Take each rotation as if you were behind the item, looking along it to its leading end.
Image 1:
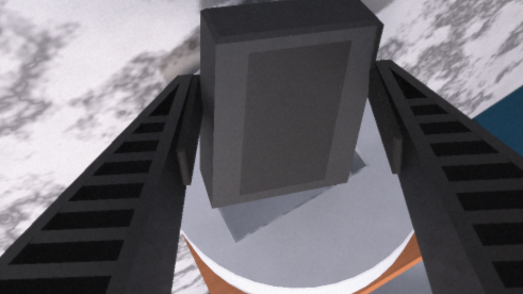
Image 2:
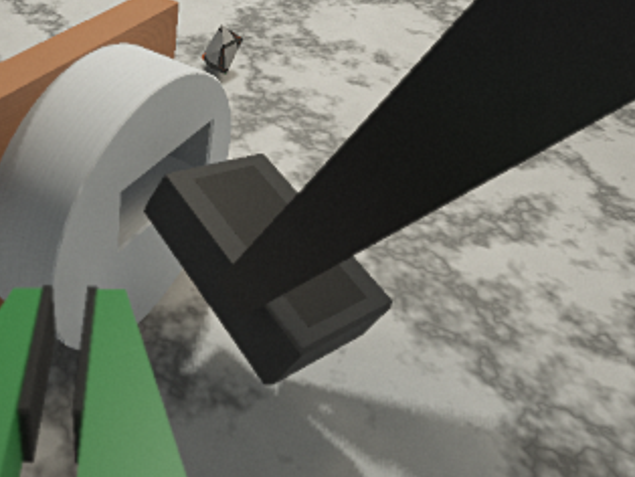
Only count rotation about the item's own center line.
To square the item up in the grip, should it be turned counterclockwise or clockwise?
Clockwise
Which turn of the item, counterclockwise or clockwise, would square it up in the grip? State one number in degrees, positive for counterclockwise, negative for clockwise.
-18
